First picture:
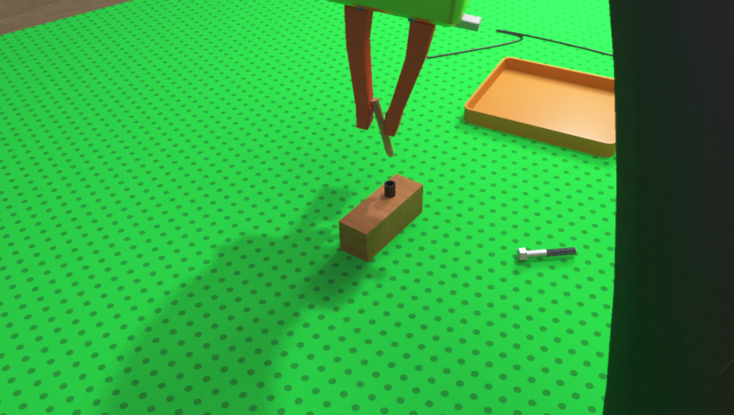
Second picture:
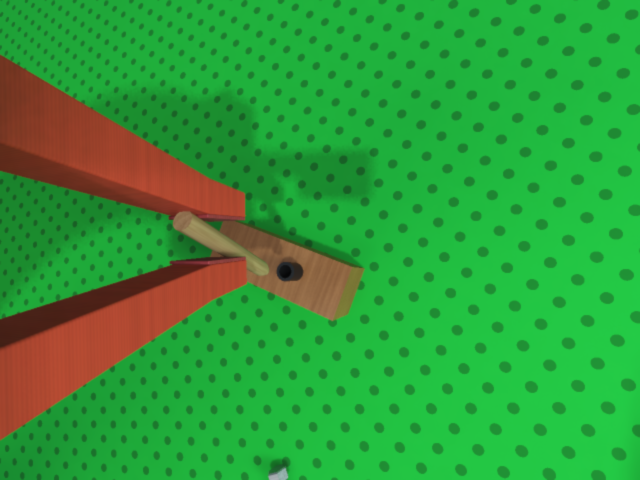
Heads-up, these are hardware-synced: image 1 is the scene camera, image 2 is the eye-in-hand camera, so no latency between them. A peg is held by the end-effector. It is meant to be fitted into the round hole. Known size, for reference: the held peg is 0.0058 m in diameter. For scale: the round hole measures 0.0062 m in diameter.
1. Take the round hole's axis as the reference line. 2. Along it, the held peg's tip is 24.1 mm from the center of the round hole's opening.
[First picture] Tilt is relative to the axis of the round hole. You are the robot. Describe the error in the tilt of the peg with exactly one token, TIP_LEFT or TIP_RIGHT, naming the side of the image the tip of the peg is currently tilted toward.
TIP_RIGHT

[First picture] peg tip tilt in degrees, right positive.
14

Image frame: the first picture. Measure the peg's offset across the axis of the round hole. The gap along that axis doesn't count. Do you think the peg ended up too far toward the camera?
No

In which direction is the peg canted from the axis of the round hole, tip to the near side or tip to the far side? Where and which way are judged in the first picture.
near side
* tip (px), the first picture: [390, 155]
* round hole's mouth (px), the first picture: [389, 183]
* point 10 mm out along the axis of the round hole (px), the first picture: [389, 173]
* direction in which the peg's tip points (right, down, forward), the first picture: [0.26, 0.81, 0.53]
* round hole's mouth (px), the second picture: [285, 271]
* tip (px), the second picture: [265, 270]
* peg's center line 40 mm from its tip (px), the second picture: [202, 232]
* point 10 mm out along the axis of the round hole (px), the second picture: [275, 271]
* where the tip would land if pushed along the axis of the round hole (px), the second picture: [290, 271]
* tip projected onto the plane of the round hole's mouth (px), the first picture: [390, 181]
